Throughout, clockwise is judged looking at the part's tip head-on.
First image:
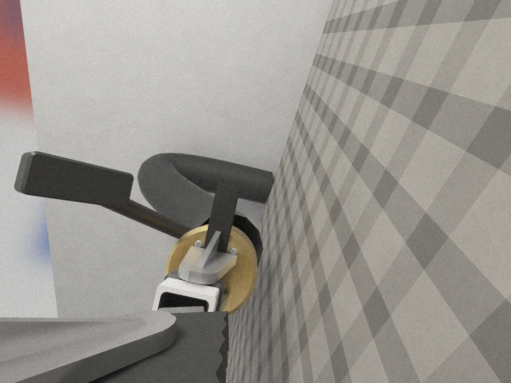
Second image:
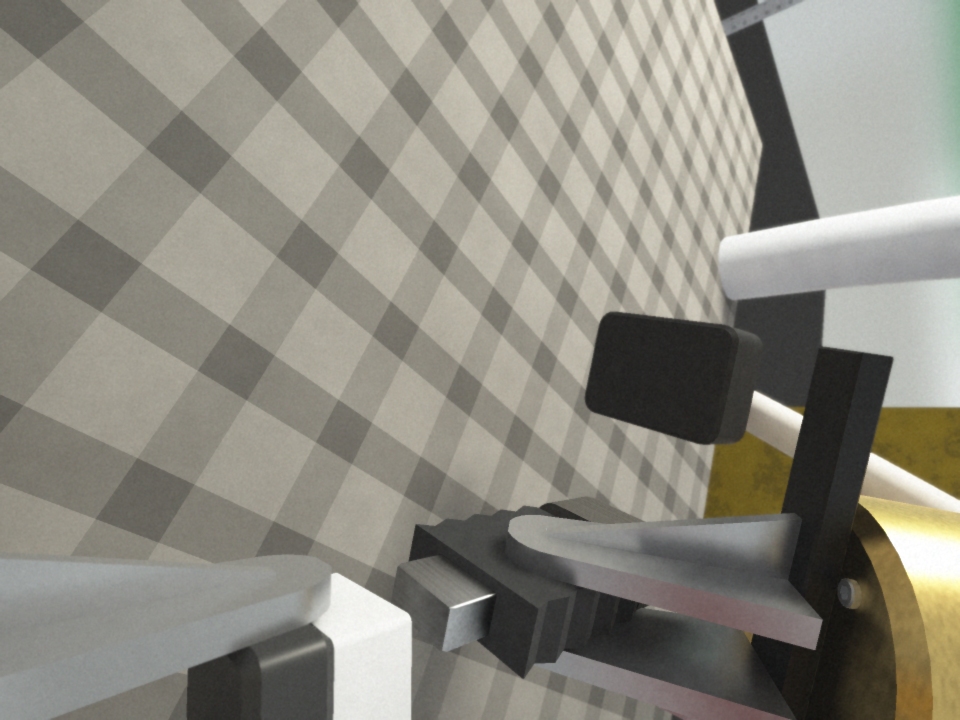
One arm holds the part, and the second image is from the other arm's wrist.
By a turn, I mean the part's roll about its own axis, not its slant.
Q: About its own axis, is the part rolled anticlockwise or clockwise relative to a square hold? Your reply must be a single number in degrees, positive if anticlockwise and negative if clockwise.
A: -0.1
